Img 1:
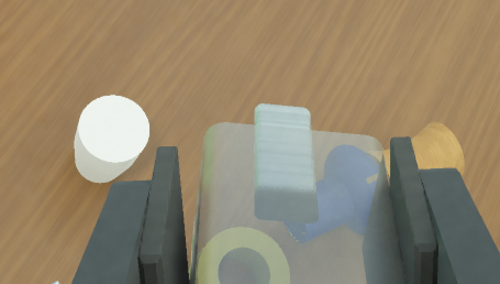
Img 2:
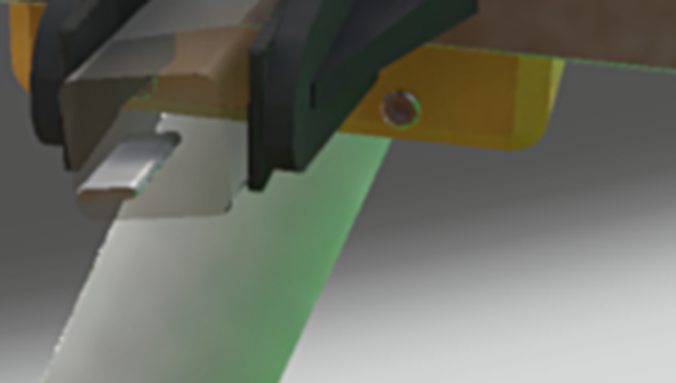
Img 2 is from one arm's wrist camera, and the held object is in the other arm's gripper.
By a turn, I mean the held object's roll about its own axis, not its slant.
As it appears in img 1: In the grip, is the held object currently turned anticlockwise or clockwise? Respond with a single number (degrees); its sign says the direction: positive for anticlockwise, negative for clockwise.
-9
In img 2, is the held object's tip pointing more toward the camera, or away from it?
toward
